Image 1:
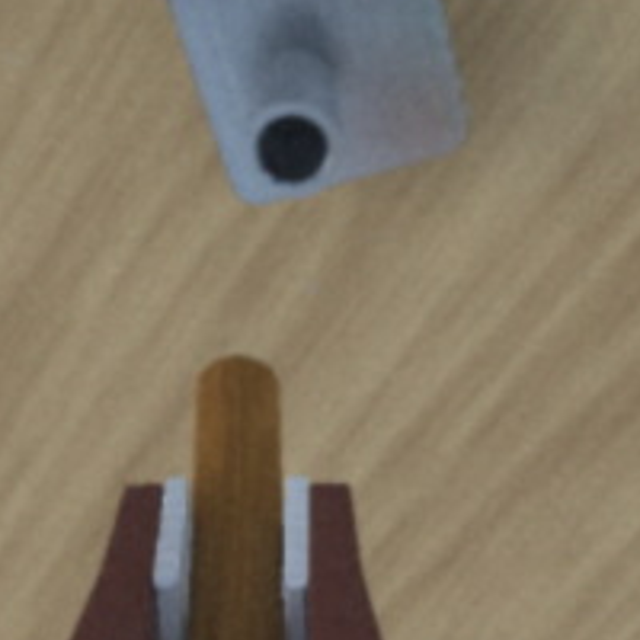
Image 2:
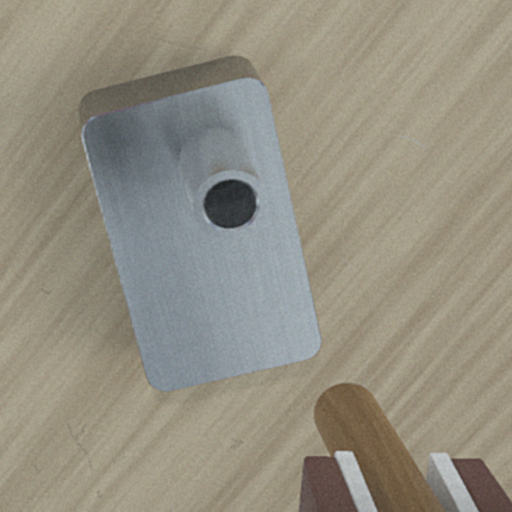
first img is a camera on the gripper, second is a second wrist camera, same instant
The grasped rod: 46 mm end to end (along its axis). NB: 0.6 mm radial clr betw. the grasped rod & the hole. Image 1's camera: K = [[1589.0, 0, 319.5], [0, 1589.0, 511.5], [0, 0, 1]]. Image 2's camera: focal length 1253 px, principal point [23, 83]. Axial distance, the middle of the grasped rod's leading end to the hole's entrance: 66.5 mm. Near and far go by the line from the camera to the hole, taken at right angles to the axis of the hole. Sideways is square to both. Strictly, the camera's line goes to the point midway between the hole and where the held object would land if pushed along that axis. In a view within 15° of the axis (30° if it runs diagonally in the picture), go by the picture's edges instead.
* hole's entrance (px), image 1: [292, 151]
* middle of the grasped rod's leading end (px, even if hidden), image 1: [238, 384]
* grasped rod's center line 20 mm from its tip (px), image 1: [237, 517]
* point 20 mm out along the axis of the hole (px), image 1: [290, 208]
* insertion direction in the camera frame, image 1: [0.00, -0.55, 0.83]
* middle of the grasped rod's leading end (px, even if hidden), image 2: [344, 411]
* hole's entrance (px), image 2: [230, 205]
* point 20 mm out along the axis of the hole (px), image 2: [249, 253]
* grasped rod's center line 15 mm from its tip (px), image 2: [372, 461]
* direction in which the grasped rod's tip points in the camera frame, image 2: [0.03, -0.15, 0.99]
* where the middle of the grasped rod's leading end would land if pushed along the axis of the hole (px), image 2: [257, 208]
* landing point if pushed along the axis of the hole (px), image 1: [256, 148]

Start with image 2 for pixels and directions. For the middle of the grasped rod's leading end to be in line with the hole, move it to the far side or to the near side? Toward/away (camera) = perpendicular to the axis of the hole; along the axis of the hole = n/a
near side

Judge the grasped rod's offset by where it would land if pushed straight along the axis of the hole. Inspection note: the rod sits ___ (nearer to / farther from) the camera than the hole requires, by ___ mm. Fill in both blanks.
Farther from, 2.4 mm

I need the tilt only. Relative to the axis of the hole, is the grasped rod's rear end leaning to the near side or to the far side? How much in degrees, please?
9.4° to the near side

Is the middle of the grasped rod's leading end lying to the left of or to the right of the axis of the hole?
right

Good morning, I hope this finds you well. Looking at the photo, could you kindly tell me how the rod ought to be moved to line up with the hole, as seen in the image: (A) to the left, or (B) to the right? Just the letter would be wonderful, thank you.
A
